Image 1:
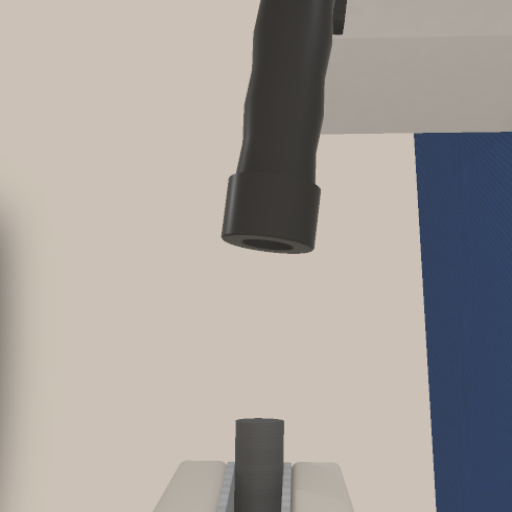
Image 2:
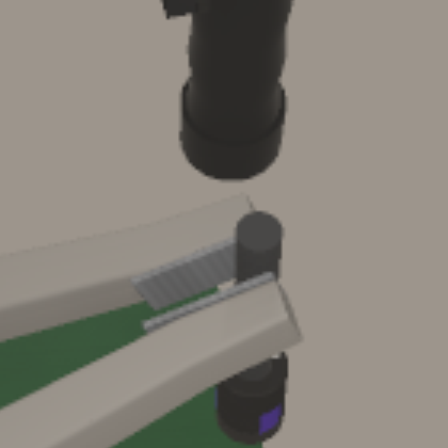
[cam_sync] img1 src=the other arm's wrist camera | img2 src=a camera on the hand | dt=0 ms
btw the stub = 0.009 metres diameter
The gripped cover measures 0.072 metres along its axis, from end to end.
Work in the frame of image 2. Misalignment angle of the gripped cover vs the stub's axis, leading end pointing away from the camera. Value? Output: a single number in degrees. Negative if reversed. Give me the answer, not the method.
+6
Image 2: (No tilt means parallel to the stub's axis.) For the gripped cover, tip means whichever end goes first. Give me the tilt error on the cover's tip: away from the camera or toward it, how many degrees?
Away from the camera, 6°
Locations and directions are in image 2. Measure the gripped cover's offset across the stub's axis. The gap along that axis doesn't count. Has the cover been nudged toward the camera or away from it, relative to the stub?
Toward it
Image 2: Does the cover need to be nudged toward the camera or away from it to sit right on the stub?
Away from it
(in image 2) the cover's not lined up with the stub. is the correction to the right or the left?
to the right
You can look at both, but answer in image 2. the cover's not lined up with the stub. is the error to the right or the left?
to the left
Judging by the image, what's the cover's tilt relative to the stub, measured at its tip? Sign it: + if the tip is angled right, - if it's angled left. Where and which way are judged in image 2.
-2°
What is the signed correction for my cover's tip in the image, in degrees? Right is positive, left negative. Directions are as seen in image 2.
2°
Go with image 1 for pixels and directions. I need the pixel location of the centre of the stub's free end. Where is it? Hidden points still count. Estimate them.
(259, 420)
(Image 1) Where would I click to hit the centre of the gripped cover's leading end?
(267, 244)
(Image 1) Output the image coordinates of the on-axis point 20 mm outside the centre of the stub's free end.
(261, 312)
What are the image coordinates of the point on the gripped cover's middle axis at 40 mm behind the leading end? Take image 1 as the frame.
(293, 31)
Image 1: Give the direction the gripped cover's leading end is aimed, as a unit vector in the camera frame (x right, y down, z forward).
[-0.12, 0.99, -0.08]
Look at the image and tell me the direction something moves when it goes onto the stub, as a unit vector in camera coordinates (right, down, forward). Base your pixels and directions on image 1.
[-0.01, 1.00, -0.08]
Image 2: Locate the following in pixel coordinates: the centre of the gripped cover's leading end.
(230, 138)
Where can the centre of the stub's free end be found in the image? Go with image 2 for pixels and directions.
(259, 231)
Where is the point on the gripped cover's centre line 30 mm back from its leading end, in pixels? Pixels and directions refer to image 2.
(238, 27)
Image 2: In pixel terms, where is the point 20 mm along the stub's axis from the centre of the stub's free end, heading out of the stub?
(262, 167)
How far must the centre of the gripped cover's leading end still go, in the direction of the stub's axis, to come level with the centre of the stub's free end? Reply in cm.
3.18 cm
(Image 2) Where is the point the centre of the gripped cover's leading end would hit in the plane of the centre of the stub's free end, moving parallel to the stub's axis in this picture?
(229, 243)
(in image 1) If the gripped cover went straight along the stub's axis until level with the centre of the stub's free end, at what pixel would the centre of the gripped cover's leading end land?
(264, 424)
